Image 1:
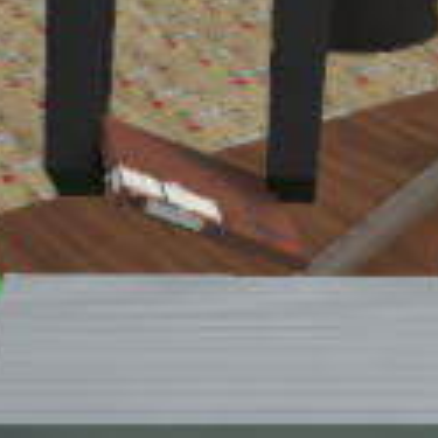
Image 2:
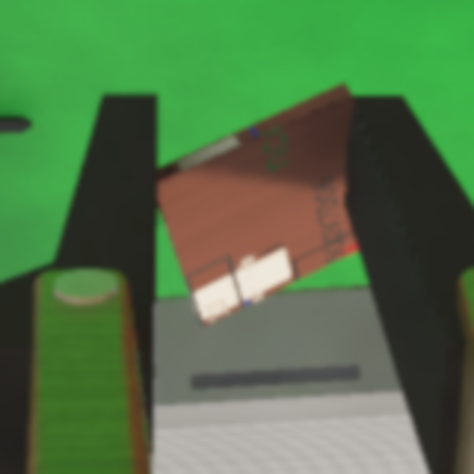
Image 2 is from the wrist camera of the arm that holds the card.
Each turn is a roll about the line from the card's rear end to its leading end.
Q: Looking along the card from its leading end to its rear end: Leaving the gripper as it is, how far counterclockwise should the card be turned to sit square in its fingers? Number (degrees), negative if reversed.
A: 23
